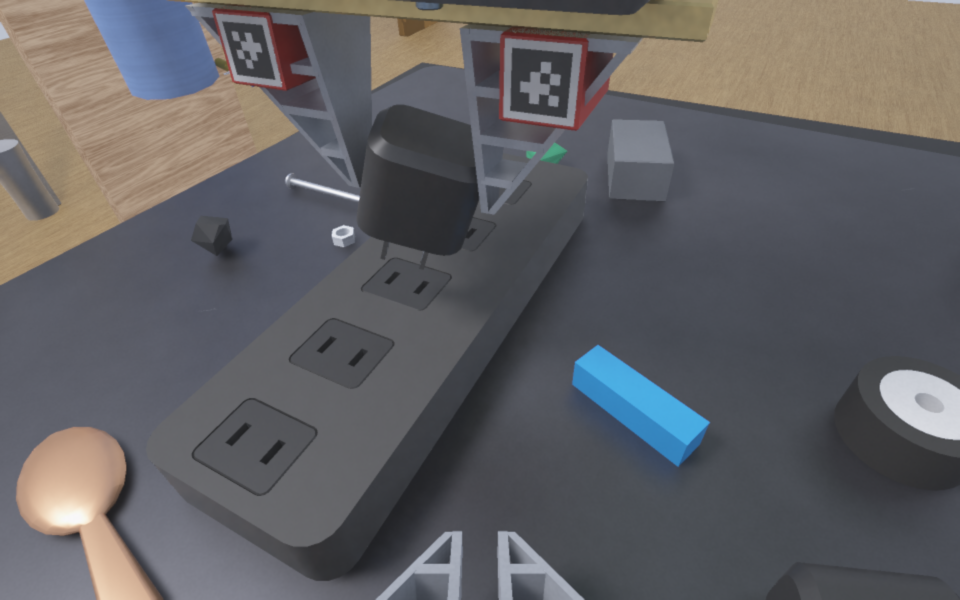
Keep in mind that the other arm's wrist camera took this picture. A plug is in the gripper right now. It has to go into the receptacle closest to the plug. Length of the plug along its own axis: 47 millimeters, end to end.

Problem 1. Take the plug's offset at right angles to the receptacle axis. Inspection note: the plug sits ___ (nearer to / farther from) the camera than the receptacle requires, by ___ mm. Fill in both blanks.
Nearer to, 10.6 mm
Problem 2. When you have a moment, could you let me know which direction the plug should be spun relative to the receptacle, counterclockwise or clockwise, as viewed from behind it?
Clockwise
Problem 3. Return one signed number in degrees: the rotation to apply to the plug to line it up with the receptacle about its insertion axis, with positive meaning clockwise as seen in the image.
24
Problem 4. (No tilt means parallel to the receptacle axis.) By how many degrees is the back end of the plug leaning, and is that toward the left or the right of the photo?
16°, toward the right.
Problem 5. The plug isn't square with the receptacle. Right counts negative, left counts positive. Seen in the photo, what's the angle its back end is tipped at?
-16°
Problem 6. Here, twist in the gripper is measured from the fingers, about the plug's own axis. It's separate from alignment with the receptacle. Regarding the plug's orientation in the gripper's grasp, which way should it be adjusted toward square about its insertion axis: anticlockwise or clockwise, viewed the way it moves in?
Clockwise
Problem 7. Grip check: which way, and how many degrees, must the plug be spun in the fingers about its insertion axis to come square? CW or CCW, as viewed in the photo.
CW 19°
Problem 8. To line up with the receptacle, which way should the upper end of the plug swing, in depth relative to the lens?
Away from the lens
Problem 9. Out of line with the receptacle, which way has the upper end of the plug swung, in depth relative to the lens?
Toward the lens
